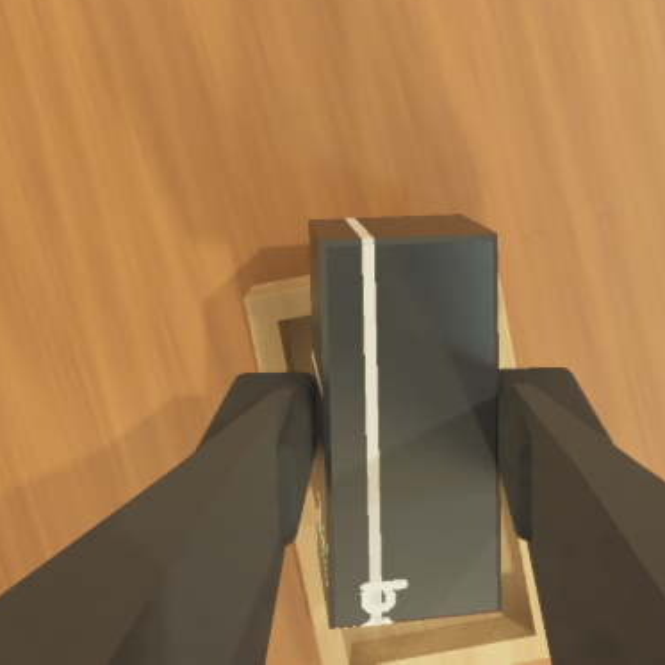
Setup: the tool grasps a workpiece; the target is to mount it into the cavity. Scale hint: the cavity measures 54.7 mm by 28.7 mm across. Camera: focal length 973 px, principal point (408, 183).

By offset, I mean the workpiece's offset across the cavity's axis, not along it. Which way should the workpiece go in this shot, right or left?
It should go right.

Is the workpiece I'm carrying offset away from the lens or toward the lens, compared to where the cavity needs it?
It's offset toward the lens.

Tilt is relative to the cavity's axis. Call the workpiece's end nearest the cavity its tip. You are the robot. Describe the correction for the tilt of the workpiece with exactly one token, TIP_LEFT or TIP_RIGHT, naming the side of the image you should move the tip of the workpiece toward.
TIP_RIGHT

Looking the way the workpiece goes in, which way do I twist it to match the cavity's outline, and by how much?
Counterclockwise, 10°

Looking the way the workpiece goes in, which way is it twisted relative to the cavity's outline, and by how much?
Clockwise, 10°

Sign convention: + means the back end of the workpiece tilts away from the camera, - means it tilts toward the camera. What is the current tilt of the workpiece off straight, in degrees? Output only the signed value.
-2

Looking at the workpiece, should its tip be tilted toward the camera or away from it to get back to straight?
toward
